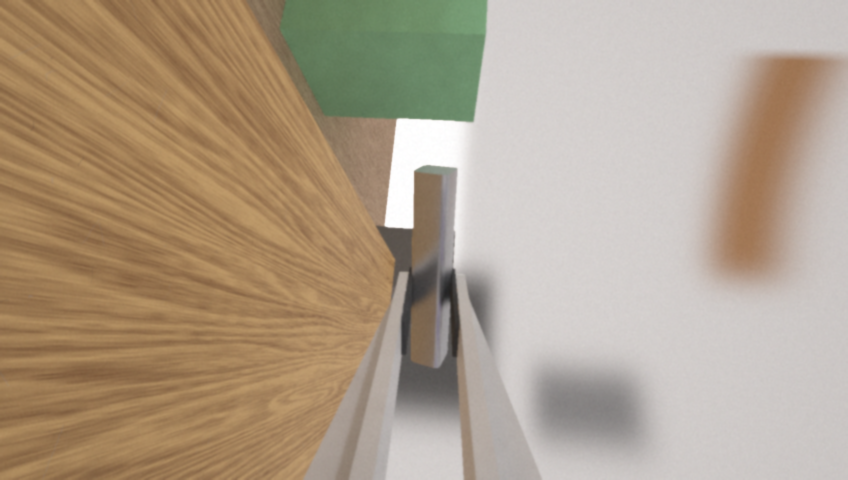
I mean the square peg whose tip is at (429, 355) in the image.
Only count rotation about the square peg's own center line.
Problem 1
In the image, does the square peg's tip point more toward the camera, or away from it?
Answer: Away

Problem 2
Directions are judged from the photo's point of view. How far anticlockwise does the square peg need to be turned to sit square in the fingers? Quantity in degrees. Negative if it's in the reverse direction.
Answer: 20

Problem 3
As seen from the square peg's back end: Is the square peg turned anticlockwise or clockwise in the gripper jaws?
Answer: Clockwise

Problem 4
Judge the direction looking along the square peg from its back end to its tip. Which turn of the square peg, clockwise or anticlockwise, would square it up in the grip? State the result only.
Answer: Anticlockwise

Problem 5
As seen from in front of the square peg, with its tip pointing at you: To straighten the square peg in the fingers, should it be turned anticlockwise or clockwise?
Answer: Clockwise
